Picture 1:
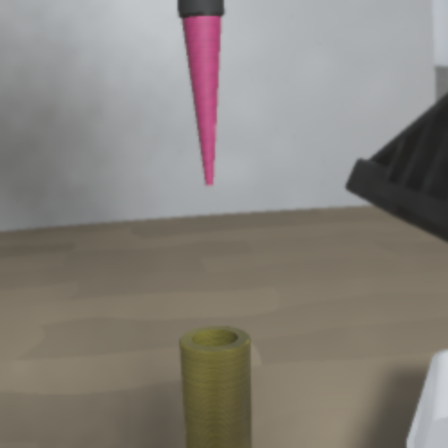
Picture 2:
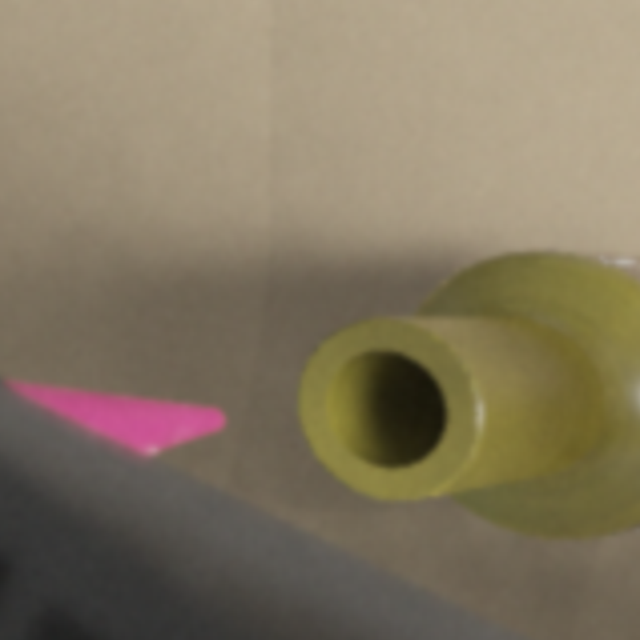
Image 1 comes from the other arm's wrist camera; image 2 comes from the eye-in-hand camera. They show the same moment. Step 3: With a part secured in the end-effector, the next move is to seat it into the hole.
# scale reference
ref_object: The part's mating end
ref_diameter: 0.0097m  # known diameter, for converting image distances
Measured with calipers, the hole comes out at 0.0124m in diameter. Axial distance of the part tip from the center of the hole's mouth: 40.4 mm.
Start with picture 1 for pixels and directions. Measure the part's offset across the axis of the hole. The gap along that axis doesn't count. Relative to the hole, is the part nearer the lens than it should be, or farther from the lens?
Farther
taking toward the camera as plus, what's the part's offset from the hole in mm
-1 mm
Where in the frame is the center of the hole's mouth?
(214, 337)
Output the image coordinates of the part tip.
(209, 185)
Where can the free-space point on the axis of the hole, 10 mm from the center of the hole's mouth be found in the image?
(213, 302)
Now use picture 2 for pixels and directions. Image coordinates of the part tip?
(212, 419)
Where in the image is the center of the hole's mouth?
(386, 409)
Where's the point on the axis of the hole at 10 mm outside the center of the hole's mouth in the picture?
(349, 412)
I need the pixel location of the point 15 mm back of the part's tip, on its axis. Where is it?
(136, 426)
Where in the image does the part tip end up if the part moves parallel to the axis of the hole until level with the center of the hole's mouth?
(380, 404)
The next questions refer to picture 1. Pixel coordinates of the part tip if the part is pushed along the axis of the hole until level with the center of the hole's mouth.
(215, 336)
